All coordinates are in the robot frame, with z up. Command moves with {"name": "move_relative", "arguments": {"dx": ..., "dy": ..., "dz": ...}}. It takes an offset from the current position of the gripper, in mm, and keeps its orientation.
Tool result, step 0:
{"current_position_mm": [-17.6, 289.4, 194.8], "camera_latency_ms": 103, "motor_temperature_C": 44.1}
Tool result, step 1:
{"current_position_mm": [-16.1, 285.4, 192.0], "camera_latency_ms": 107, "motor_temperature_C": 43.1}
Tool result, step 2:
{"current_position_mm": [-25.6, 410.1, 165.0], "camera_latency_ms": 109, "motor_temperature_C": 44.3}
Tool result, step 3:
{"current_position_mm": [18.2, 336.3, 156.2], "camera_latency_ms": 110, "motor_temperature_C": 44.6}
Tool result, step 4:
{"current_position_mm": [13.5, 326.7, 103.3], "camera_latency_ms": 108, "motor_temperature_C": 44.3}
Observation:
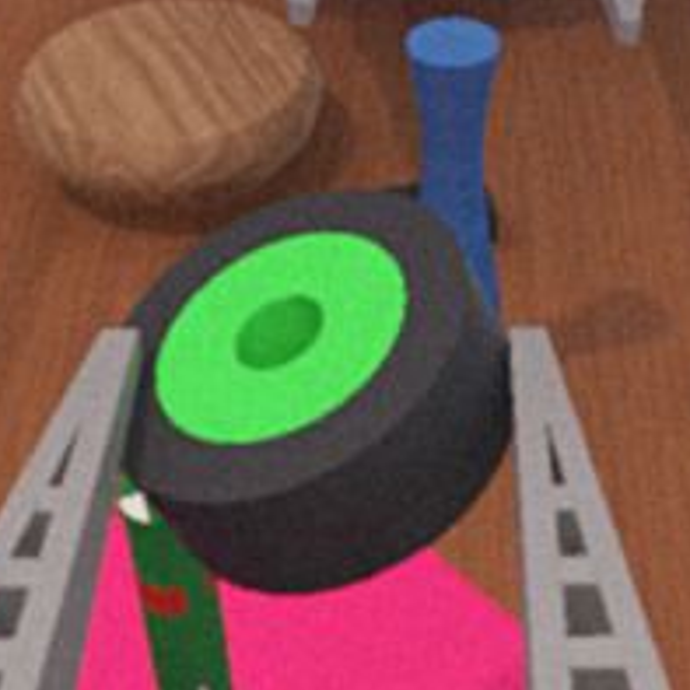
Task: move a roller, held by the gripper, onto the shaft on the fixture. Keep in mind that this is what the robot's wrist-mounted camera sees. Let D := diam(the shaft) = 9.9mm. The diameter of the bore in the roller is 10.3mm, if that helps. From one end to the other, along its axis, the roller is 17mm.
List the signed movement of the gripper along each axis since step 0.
[31.1, 37.3, -91.5]
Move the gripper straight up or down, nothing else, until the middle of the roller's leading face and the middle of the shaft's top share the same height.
{"name": "move_relative", "arguments": {"dx": 0.0, "dy": 0.0, "dz": -9.4}}
